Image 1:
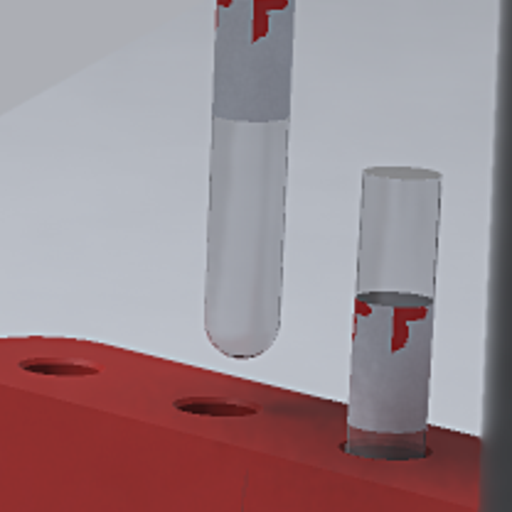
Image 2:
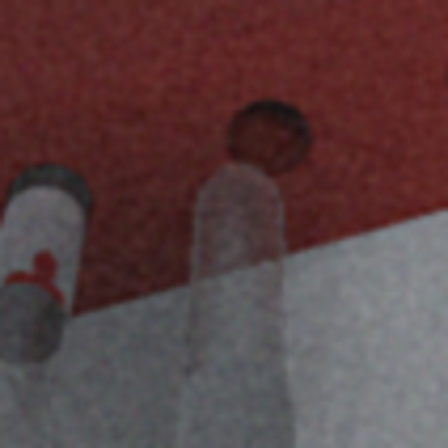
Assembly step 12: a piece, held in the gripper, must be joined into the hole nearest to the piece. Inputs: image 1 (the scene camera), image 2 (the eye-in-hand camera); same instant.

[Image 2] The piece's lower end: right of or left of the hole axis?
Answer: Left
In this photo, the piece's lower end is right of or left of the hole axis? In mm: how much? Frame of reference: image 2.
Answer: Left, 4.1 mm
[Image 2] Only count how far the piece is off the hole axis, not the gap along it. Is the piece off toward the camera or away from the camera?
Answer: away from the camera
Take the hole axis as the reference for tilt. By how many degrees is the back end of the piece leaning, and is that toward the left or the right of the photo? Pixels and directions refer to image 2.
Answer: 2°, toward the left.
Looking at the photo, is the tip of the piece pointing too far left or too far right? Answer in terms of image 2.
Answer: It's pointing too far right.
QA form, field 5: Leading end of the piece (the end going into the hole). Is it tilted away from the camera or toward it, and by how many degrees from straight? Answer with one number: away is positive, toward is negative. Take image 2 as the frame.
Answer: 2°
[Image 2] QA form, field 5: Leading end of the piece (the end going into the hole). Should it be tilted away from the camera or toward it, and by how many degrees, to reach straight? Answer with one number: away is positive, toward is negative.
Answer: -2°
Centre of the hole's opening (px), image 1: (217, 406)
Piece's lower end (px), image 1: (240, 357)
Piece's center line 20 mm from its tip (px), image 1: (246, 216)
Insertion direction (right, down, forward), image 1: [-0.04, 0.98, 0.21]
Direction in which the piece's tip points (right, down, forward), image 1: [-0.02, 0.97, 0.25]
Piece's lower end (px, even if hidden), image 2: (239, 185)
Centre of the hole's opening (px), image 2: (268, 142)
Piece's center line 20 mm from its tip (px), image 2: (238, 299)
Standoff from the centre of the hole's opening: 7.9 mm
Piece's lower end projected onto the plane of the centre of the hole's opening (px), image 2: (238, 148)
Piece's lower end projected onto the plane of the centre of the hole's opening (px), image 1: (237, 412)
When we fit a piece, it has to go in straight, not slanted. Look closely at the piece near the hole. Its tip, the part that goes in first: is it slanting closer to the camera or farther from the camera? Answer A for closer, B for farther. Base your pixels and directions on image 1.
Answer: B
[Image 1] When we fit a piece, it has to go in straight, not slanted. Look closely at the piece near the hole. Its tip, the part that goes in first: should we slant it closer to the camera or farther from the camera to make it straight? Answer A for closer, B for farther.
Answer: A
